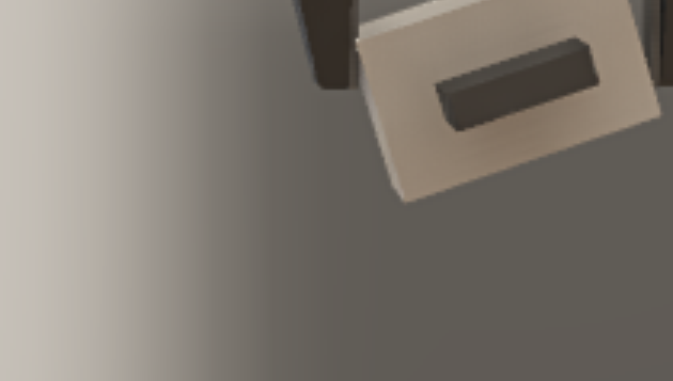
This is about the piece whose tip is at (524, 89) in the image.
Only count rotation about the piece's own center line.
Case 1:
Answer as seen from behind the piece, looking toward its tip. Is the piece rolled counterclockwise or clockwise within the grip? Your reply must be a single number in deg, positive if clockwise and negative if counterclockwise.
18
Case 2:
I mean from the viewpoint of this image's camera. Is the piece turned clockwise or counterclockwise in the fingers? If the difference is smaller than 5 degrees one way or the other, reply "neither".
counterclockwise
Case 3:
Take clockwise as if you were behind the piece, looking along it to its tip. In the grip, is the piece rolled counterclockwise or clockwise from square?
clockwise
